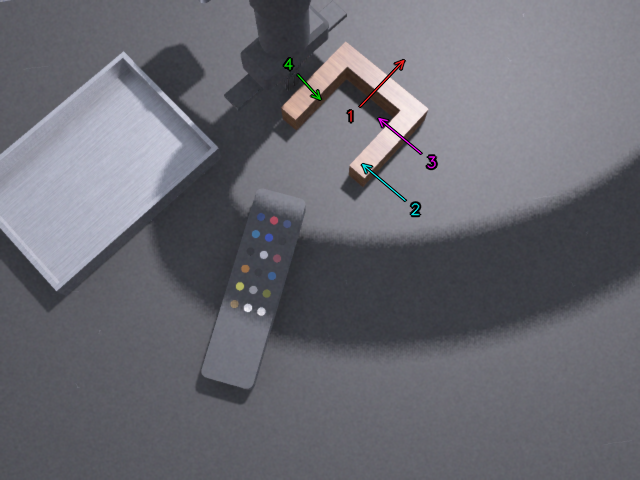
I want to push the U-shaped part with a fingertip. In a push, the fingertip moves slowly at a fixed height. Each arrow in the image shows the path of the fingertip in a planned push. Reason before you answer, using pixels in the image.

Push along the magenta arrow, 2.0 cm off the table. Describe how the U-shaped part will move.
Center of mass: (361, 106)
Path: (420, 153) to (379, 118)
The line of the push goes through the center of mass.
That leaves almost no lever to turn it.
Answer: It slides along with almost no turn.
